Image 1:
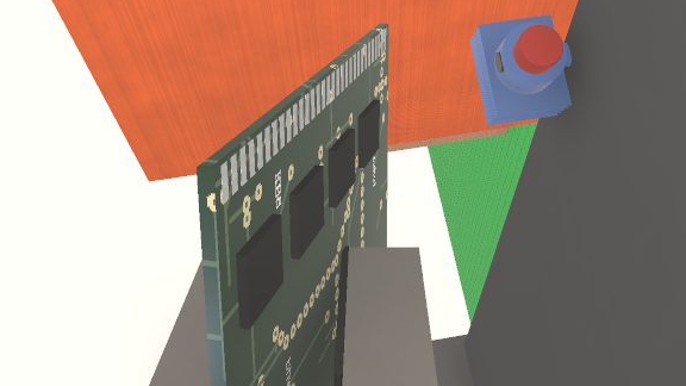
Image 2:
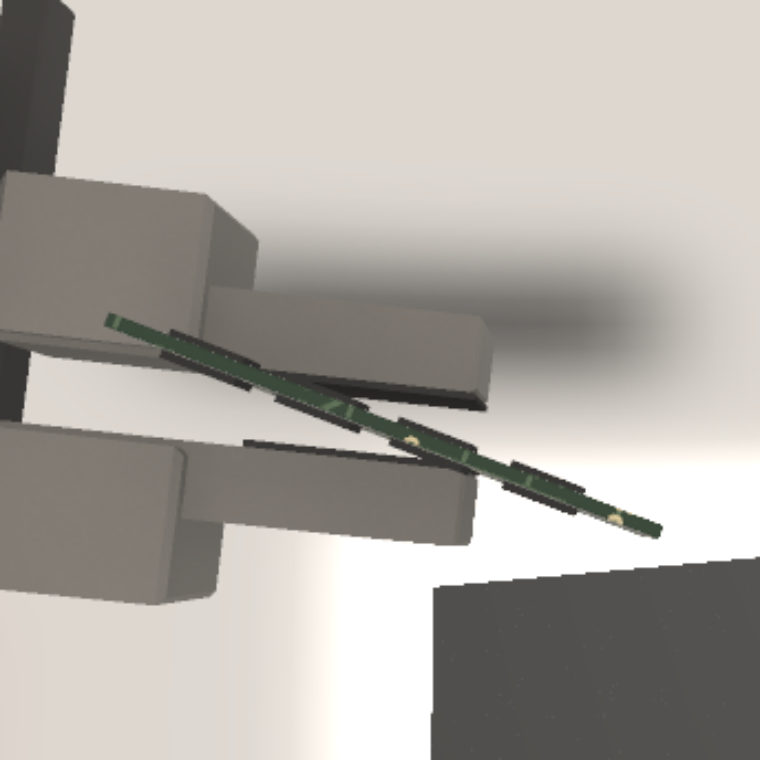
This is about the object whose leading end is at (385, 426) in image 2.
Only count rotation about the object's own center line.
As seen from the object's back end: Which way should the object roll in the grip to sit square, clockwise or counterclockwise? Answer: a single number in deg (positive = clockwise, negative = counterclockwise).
15
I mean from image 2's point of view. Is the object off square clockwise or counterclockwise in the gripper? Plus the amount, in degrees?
15 degrees clockwise
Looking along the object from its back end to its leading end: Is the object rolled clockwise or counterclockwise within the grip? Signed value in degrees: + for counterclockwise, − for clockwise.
15
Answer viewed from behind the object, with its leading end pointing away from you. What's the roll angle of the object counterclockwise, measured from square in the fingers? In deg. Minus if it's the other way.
15
